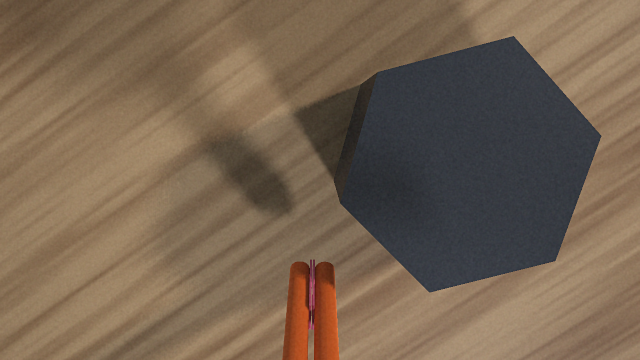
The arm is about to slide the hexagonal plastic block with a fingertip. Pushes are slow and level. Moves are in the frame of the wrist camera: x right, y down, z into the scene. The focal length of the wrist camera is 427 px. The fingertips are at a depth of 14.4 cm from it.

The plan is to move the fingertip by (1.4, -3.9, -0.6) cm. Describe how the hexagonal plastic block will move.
It slides, and turns clockwise by about 25° (seen from above).

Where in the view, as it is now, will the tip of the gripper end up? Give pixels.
(354, 153)

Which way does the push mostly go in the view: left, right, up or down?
up

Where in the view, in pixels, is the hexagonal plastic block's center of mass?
(445, 161)

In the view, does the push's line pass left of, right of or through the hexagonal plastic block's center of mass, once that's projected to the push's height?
Left of it
